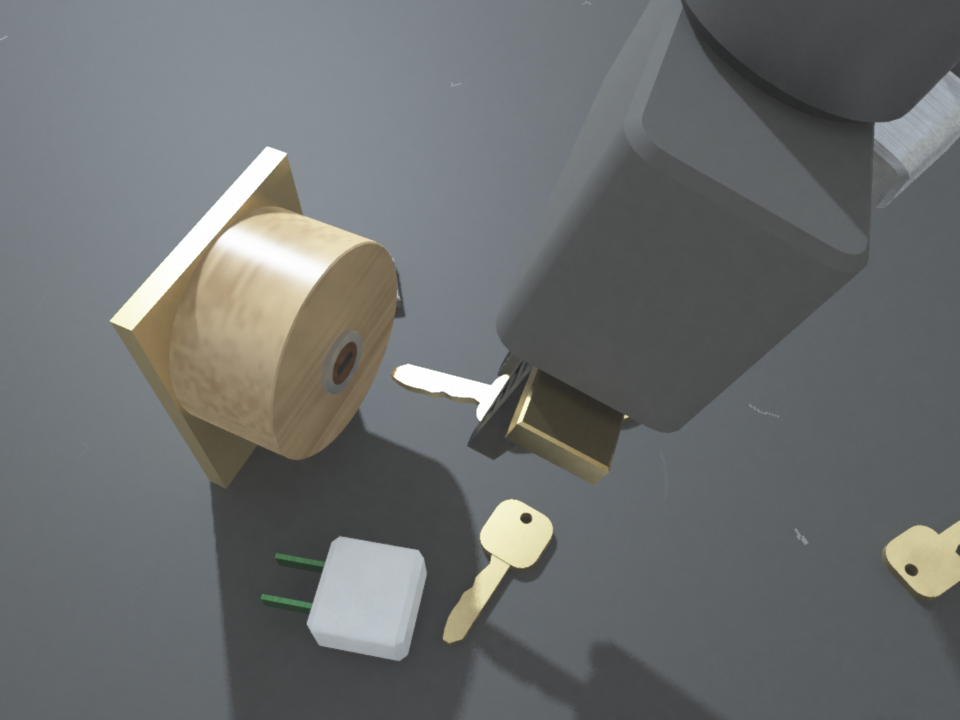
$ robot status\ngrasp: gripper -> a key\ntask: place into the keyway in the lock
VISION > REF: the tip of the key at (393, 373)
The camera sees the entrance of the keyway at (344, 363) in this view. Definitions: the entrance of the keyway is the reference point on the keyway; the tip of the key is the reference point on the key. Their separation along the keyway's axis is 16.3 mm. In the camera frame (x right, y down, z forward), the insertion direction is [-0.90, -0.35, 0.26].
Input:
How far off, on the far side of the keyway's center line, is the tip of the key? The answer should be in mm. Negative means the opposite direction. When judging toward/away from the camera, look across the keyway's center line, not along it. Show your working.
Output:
Tip at (393, 373), keyway at (344, 363)
Gap along the axis ≈ 16.3 mm
Pushed straight in, it lands at (343, 353)
Its miss has a component of 4.9 px towards the camera
Scale that way ≈ 1.4 px/mm
Offset = 4.9 / 1.4 = 3.5 mm
Answer: -3.5
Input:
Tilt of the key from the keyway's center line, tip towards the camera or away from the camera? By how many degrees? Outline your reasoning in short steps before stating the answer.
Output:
If it were straight, the key would be seen about 70° from end-on
It's seen about 60° from end-on
Its tail end leans 70 - 60 = 10° towards the camera, so its tip points away from the camera
Answer: Away, 10 deg
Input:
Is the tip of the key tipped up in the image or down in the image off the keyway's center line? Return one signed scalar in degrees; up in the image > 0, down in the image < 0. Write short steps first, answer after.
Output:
Tip at (393, 373)
30 mm back along its center line: (488, 399)
If it were straight, that would be at (490, 413)
The difference has a component of 12.0 px up in the image
At about 3.73 px/mm, that's 12.0 / 3.73 = 3.2 mm
Its tail end leans asin(3.2 / 30) = 6° that way, so its tip points down in the image
Answer: -6
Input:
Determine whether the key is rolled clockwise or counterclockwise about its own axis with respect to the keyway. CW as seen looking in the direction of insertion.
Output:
Clockwise
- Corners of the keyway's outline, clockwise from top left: (351, 349), (352, 355), (338, 376), (336, 370)
